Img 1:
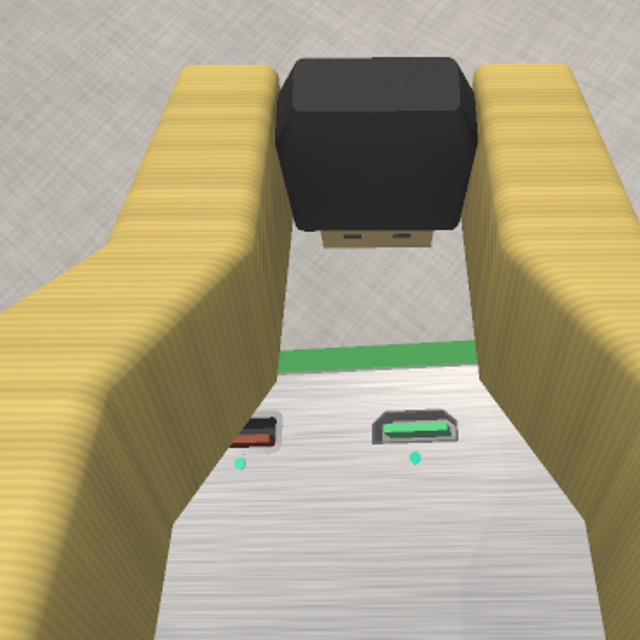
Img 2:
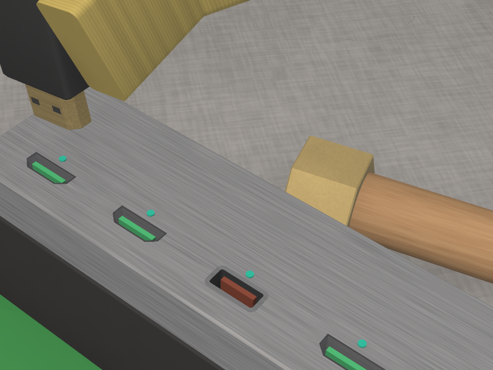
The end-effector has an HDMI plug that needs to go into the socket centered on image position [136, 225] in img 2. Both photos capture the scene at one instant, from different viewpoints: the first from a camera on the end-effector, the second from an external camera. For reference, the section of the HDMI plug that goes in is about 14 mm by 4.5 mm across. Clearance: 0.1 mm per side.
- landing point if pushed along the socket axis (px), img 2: (81,265)
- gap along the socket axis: 0.0454 m
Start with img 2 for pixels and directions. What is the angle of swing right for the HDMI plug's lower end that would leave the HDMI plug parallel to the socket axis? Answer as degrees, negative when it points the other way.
-6
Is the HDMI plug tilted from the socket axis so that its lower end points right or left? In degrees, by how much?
6° right
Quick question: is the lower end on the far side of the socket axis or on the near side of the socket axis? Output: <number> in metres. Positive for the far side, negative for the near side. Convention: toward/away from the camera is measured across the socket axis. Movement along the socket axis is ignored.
-0.0107
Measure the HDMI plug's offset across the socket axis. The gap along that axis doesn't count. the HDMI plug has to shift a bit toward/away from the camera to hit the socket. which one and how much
away, 10.7 mm
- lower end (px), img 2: (59,117)
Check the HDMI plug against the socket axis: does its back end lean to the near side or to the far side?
far side
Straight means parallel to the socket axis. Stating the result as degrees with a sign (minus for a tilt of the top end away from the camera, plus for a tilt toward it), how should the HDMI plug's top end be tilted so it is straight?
+7°
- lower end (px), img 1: (377,232)
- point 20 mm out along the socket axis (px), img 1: (397,405)
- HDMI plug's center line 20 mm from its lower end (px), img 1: (376,161)
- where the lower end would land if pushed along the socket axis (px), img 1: (419,325)
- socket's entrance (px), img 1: (414,426)
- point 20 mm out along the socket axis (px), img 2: (132,166)
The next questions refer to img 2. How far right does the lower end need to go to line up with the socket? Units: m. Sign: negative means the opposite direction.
0.0142
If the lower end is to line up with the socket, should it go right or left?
right
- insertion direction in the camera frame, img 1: [0.17, 0.45, 0.88]
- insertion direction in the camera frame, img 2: [-0.04, 0.71, 0.70]
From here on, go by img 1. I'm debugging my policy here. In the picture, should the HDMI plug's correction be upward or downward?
Downward
